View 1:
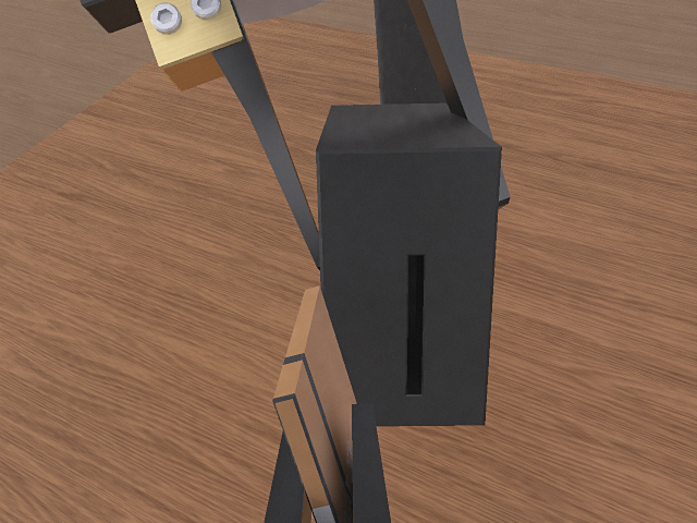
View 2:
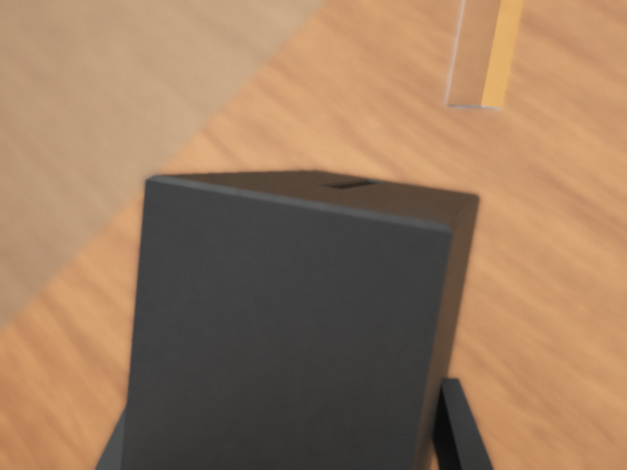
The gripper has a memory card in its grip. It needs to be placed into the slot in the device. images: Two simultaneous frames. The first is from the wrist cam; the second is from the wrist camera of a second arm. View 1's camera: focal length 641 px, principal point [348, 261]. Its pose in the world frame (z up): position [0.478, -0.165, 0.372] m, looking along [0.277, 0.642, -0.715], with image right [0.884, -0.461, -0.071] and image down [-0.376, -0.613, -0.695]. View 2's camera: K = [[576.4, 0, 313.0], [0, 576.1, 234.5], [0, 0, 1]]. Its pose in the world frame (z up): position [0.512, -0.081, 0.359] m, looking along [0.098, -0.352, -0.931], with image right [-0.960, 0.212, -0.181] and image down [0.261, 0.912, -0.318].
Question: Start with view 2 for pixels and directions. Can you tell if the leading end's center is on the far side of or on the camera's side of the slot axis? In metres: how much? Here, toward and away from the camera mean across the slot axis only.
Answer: camera's side, 0.0017 m

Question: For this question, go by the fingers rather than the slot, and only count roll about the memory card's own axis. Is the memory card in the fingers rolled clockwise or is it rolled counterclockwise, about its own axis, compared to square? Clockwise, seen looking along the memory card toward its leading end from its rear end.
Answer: counterclockwise

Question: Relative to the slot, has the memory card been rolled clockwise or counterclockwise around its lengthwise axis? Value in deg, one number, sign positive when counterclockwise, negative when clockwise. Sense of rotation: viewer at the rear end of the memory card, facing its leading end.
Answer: 15

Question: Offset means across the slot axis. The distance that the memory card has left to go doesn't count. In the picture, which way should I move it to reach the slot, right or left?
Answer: left

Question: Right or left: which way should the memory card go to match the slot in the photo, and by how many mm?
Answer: Left, 12.0 mm

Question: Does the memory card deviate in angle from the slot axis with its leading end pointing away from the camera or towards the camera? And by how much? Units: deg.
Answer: away, 4 deg
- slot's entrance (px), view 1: [415, 328]
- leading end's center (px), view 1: [337, 363]
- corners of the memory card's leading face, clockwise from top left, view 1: [305, 289], [319, 285], [366, 433], [353, 437]
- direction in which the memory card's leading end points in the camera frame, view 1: [0.03, -0.28, 0.96]
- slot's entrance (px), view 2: [356, 183]
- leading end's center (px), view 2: [468, 107]
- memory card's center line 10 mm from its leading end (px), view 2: [484, 20]
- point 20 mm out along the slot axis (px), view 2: [380, 21]
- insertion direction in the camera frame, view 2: [-0.13, 0.98, 0.17]
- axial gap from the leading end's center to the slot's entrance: 0.0109 m
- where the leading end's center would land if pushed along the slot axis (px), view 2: [452, 198]
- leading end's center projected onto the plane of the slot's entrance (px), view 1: [338, 330]
